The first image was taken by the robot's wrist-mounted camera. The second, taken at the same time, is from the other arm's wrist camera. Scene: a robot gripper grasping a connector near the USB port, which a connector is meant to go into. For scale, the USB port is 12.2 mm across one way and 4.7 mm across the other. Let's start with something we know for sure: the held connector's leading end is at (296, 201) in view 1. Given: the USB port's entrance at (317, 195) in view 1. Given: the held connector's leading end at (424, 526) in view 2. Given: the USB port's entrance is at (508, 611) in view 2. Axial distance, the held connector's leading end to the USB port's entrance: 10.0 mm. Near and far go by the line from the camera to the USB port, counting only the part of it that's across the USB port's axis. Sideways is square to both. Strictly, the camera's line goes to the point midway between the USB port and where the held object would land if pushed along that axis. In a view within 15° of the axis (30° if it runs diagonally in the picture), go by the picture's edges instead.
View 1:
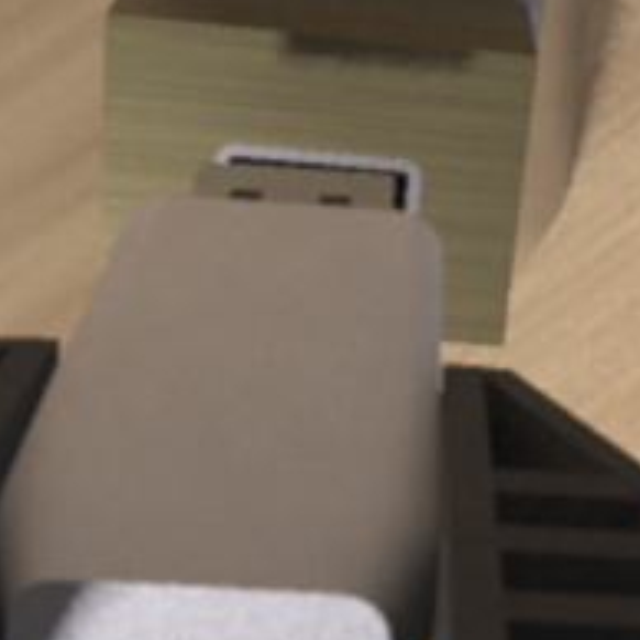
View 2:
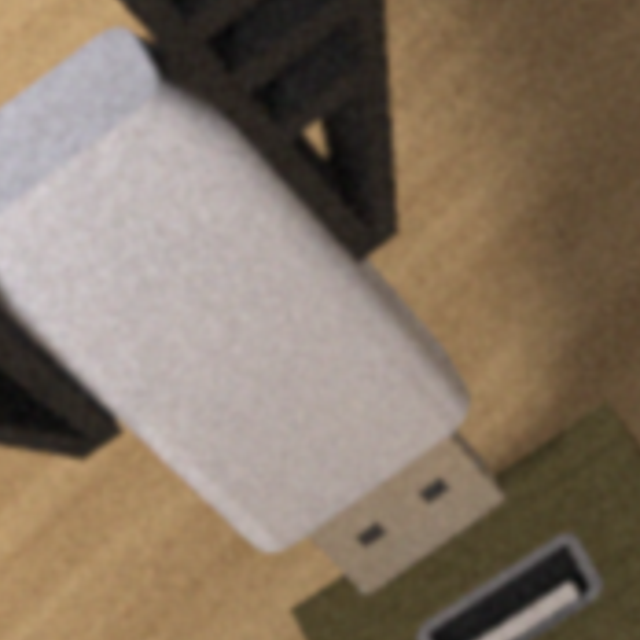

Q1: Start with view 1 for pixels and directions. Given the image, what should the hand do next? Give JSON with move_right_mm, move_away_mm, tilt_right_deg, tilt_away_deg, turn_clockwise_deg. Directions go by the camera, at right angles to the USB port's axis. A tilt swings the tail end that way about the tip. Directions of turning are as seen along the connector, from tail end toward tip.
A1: {"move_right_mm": 1.3, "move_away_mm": 3.0, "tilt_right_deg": 1, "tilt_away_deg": 0, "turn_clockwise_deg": 2}
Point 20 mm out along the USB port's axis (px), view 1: (299, 312)
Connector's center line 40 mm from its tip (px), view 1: (230, 513)
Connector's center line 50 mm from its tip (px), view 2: (62, 143)
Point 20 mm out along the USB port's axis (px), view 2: (393, 485)
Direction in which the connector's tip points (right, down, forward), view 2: [0.45, 0.39, 0.81]
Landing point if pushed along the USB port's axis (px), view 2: (480, 587)
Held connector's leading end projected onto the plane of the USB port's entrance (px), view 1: (305, 150)

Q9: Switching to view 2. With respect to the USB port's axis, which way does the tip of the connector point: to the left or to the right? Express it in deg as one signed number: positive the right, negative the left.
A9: 1
